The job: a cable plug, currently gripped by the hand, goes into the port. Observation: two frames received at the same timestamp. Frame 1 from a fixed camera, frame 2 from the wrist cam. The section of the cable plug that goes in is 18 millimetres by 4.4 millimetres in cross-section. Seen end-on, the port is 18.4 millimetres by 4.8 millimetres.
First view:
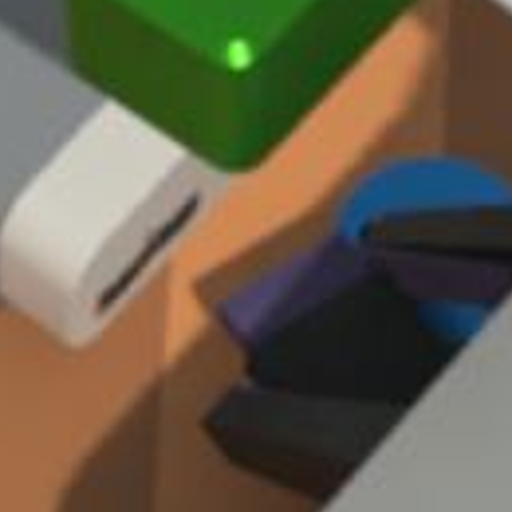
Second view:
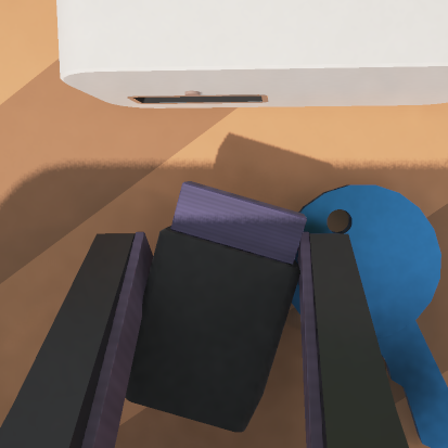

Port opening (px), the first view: [148, 253]
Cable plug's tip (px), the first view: [278, 272]
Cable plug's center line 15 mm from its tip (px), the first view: [351, 368]
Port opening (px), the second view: [199, 99]
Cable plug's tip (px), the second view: [246, 198]
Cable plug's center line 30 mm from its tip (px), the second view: [192, 387]
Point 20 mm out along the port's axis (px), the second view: [201, 234]
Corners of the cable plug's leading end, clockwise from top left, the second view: [182, 181], [188, 180], [305, 214], [307, 217]
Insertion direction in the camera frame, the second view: [0.00, -0.99, -0.10]
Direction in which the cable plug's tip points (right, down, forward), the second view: [0.28, -0.95, -0.14]
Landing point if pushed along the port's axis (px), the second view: [245, 95]
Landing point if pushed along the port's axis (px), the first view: [184, 203]

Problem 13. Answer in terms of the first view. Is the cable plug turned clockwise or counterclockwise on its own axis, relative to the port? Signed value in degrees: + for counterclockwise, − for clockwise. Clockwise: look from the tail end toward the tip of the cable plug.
-1

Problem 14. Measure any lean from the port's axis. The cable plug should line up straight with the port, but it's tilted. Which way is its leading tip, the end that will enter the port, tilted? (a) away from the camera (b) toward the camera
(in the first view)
a

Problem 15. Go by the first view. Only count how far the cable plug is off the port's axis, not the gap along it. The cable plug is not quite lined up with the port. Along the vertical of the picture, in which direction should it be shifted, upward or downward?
Downward

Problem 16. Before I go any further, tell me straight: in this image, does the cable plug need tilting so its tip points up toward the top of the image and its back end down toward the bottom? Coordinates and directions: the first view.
No

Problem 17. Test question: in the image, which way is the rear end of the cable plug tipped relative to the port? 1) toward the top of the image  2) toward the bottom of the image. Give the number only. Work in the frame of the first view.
2

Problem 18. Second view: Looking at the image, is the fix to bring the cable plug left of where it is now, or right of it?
The fix is to bring it left.
